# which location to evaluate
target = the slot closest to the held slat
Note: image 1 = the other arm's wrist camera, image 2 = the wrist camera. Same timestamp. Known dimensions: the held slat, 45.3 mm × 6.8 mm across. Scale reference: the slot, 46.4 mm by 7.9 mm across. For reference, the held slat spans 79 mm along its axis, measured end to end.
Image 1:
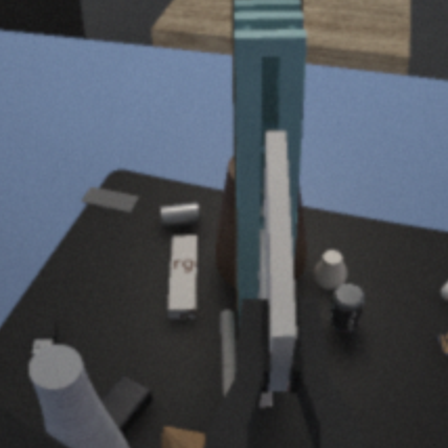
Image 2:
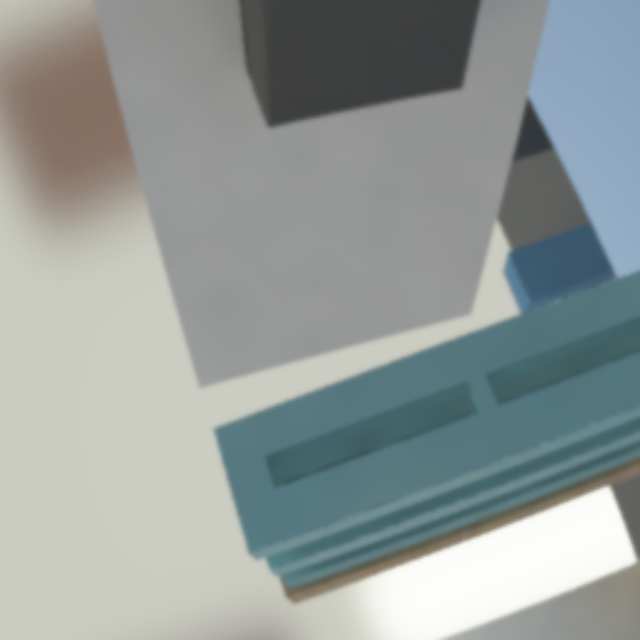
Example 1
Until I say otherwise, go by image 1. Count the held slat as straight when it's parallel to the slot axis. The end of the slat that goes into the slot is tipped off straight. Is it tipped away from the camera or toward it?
toward
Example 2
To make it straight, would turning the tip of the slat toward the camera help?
No
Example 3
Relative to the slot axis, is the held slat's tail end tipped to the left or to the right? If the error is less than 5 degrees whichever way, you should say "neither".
neither
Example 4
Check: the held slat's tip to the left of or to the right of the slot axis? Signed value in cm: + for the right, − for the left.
-0.04
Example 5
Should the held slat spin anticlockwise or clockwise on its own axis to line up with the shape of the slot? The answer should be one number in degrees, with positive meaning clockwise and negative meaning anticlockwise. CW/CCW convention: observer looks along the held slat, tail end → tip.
0
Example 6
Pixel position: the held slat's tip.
(274, 171)
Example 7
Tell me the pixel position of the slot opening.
(270, 103)
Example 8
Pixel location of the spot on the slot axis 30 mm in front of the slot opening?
(273, 145)
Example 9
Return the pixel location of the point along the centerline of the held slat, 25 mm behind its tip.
(276, 225)
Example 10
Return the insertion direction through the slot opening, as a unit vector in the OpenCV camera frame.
[0.02, -0.53, 0.85]
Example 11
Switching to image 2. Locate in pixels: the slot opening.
(372, 434)
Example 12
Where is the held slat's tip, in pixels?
(332, 333)
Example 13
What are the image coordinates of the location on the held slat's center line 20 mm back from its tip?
(332, 258)
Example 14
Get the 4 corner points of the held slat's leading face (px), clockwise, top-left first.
(189, 352), (455, 282), (471, 315), (199, 389)
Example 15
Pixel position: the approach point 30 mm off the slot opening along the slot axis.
(349, 373)
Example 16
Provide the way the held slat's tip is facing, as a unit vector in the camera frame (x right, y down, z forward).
[0.00, 0.43, 0.90]
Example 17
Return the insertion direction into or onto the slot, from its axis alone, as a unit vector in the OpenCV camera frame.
[0.18, 0.37, 0.91]
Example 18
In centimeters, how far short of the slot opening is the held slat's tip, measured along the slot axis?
4.63 cm
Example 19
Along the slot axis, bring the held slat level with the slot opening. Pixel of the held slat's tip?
(372, 436)
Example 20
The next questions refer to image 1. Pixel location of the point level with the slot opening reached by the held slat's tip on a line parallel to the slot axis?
(269, 103)
